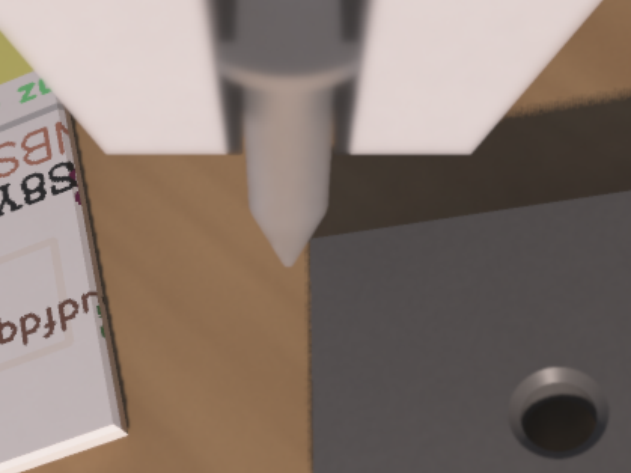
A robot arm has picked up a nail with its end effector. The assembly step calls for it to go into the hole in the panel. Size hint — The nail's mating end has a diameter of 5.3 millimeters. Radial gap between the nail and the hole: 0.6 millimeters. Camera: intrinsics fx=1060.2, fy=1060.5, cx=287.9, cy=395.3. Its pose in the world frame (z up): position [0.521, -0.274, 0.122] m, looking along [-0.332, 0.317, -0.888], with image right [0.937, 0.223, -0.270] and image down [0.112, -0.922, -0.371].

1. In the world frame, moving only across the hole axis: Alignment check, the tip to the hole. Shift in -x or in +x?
+x
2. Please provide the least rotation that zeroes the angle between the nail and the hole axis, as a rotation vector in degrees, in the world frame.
[5, -15, 0]
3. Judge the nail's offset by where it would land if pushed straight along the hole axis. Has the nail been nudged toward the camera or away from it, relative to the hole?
Away from it
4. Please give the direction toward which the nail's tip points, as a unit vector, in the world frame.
[-0.26, -0.09, -0.96]
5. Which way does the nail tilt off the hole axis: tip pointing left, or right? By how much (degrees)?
Left, 16 degrees
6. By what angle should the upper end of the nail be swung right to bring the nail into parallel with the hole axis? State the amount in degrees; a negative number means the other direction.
-16
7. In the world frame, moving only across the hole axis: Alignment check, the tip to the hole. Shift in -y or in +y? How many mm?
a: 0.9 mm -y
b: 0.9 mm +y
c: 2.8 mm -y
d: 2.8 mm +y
a
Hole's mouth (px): (557, 412)
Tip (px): (288, 262)
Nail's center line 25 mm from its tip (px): (288, 14)
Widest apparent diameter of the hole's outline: 77 px
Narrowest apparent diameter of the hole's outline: 70 px
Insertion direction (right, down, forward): [0.27, 0.37, 0.89]
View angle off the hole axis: 21 degrees
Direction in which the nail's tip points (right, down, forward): [0.00, 0.41, 0.91]
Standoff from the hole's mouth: 22.8 mm
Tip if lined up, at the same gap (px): (543, 293)
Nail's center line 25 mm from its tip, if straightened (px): (162, 36)
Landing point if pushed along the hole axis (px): (354, 379)
